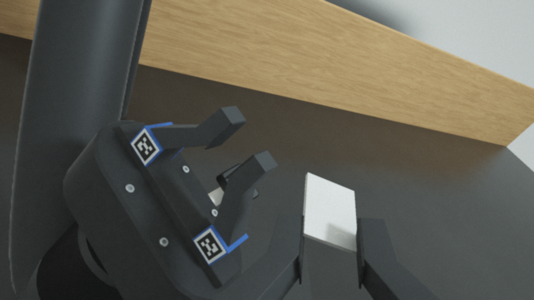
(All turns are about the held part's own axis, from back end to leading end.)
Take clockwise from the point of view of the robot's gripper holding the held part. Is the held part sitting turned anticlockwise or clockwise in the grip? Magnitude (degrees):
29° clockwise
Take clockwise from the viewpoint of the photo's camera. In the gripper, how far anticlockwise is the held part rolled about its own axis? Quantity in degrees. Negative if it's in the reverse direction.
-29
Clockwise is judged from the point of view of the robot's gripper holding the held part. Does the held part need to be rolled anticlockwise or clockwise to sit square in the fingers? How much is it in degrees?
29° anticlockwise
